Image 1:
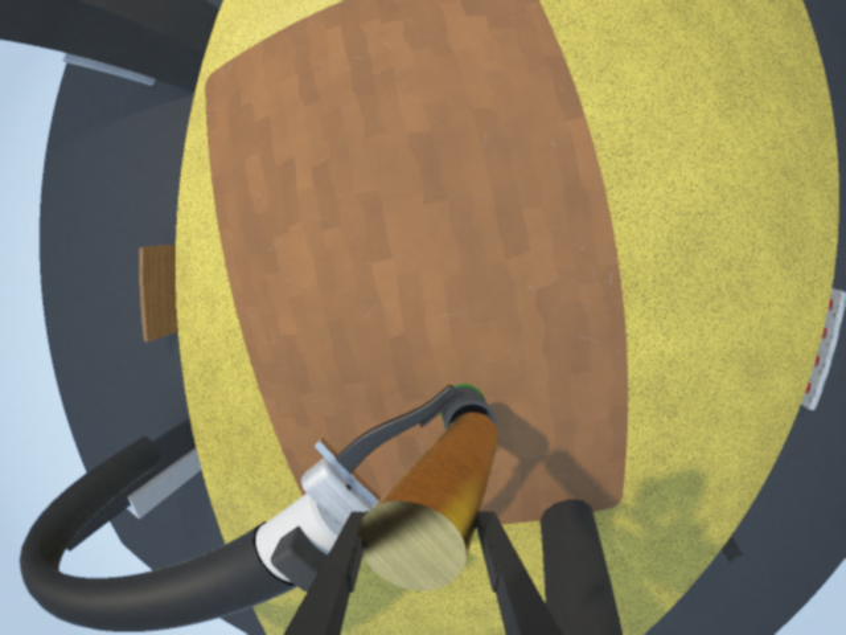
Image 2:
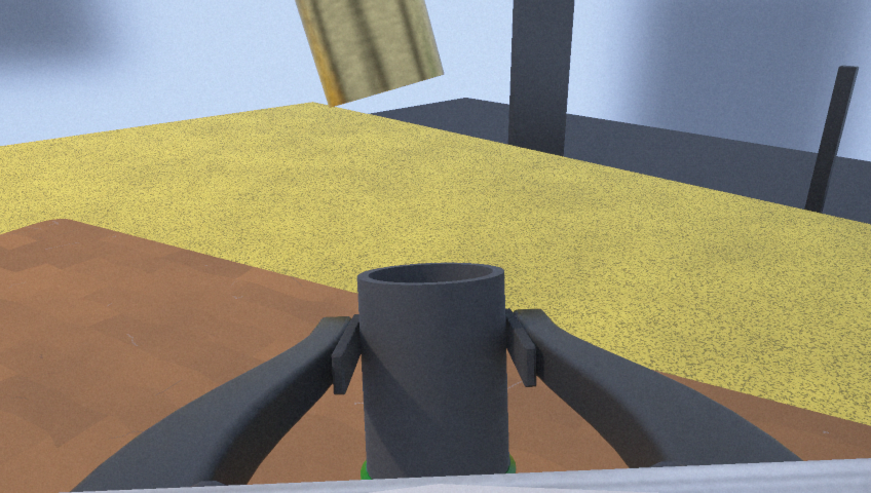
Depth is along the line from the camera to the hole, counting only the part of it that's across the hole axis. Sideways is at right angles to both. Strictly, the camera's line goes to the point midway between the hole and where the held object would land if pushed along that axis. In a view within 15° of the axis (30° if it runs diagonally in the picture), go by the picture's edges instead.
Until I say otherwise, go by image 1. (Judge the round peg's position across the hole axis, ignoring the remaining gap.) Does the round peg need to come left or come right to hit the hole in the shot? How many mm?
Right, 1.7 mm
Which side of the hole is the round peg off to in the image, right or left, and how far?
Left, 1.7 mm
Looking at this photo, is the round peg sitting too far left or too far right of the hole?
It's sitting too far left.
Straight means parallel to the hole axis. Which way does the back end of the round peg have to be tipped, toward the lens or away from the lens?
Away from the lens
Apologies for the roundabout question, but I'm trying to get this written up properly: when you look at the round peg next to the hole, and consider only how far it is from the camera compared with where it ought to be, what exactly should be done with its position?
Move it farther from the camera
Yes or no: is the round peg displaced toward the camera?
Yes
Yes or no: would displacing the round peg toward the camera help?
No
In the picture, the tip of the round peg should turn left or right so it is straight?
left
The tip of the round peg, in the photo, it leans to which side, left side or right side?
right
